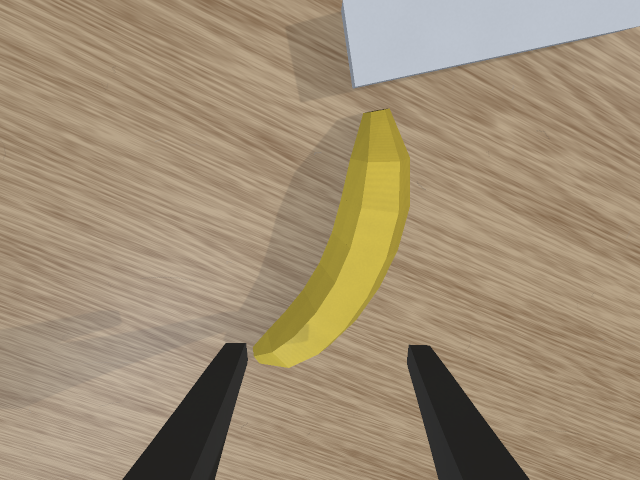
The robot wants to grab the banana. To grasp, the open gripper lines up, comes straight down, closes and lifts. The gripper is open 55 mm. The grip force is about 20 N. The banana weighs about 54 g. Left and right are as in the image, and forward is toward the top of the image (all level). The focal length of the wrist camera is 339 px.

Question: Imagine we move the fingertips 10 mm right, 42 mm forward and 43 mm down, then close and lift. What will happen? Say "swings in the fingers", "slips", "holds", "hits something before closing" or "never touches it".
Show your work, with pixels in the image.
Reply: Open fingertips: (286, 200) and (418, 200)
Their height above the table: 9 mm
Way in: clear.
The fingers overlap it by 15 mm from their tips.
Width at the pads: 29 mm
Once gripped, the pads press on it about 5° from head-on.
Weight: about 54 g
Center of mass: (340, 270), 34 mm horizontally from the middle of where it's gripped
The pads can hold that.
Answer: holds
